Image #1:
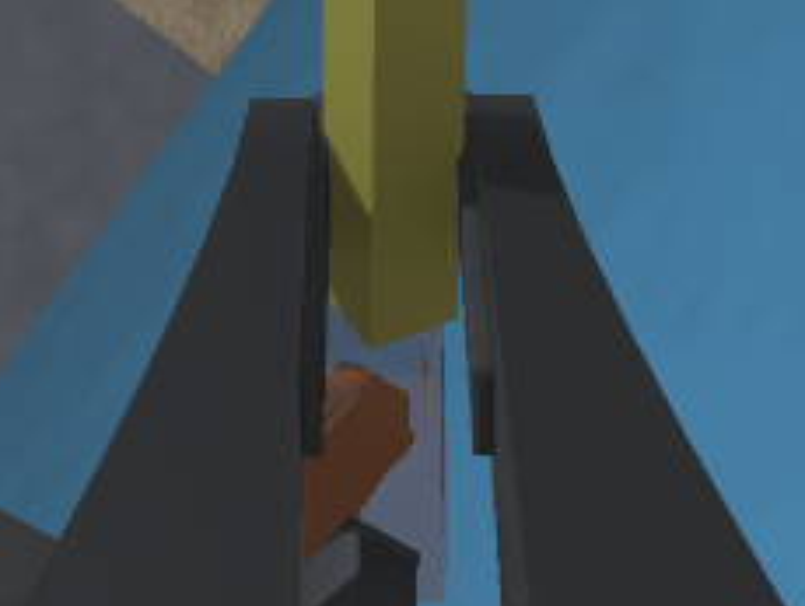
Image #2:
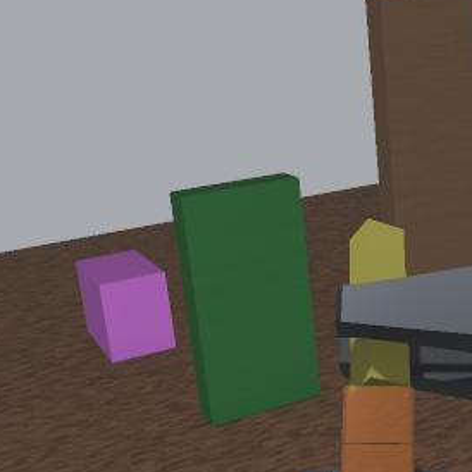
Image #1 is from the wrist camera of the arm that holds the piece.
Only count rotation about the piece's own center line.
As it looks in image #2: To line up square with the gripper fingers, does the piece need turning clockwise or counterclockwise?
counterclockwise

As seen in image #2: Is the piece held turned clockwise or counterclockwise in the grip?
clockwise

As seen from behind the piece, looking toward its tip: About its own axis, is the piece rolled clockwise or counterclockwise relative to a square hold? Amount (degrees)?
counterclockwise, 29°

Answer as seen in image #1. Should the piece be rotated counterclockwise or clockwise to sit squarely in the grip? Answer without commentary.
clockwise
